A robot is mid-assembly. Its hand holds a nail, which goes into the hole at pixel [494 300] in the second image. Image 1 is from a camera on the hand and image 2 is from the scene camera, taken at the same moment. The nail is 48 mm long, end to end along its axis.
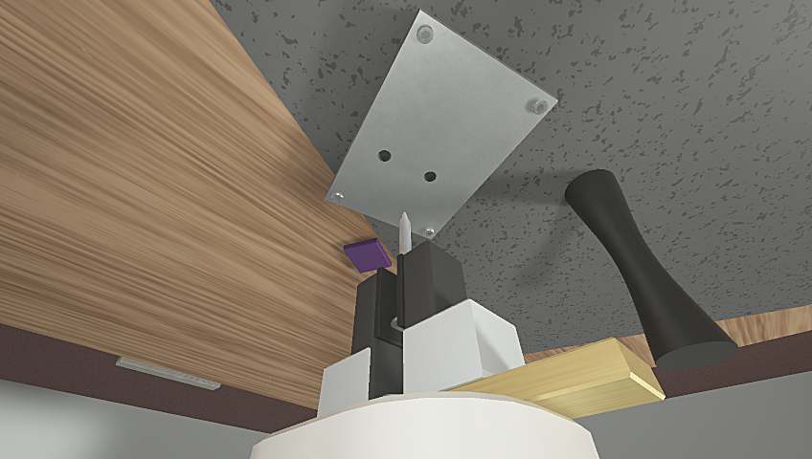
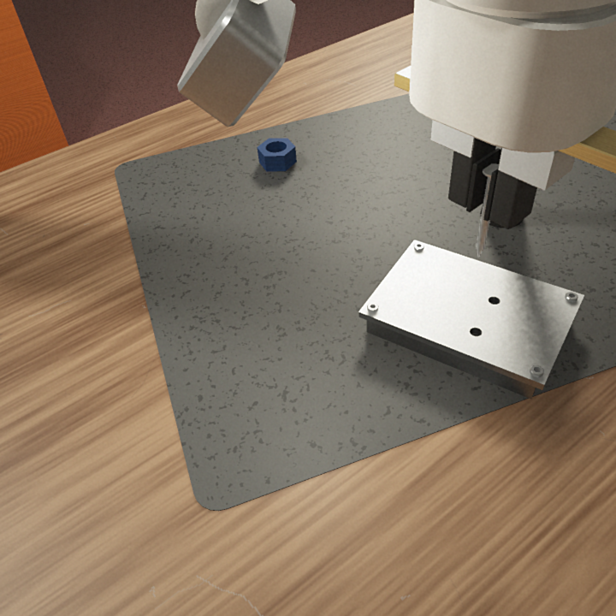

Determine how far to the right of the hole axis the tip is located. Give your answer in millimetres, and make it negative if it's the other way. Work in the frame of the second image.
-11
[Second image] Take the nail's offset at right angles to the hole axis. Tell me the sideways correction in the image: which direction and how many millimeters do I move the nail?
Right, 11 mm
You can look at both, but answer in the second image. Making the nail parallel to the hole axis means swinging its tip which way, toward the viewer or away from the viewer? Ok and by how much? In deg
0°
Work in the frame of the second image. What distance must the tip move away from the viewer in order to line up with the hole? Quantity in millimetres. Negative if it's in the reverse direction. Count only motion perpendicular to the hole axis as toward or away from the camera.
18
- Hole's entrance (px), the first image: x=430, y=176
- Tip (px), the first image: x=404, y=212
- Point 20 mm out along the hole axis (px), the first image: x=433, y=202
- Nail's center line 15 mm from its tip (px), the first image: x=405, y=241
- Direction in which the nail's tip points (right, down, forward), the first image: [0.00, -0.73, 0.68]
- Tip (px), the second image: x=478, y=256
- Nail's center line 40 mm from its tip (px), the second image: x=491, y=185
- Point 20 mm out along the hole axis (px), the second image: x=500, y=273
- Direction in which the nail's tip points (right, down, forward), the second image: [0.07, 0.70, 0.71]
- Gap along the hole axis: 43 mm
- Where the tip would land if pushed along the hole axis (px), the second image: x=467, y=319
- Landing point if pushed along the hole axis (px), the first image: x=402, y=150
